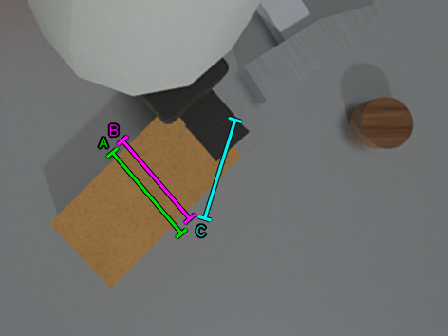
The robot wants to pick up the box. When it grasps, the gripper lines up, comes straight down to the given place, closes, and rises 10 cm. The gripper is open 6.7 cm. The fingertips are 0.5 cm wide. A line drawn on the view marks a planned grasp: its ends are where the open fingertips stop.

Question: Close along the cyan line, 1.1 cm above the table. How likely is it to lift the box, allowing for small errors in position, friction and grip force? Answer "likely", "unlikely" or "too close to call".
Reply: unlikely
